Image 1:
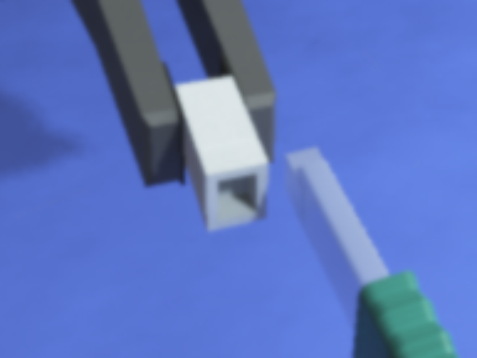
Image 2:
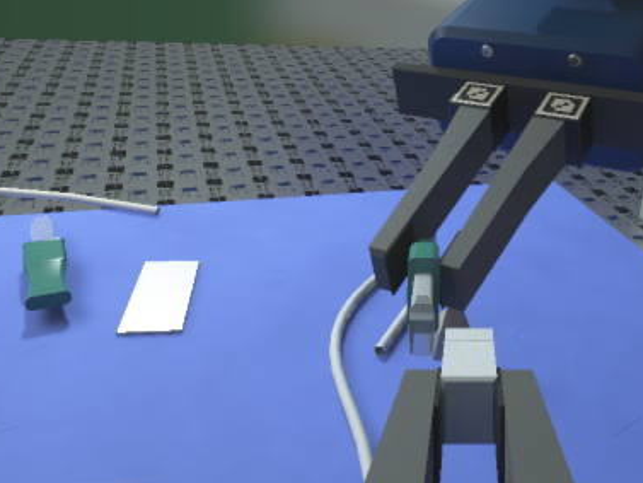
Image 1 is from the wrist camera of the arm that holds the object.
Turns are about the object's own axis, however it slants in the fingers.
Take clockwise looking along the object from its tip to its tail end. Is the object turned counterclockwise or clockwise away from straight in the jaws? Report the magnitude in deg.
Counterclockwise, 8.1°

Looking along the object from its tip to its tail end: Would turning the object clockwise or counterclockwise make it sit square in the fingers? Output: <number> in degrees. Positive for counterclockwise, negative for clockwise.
-8.1

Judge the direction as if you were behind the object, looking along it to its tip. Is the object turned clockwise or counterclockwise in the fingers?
Clockwise
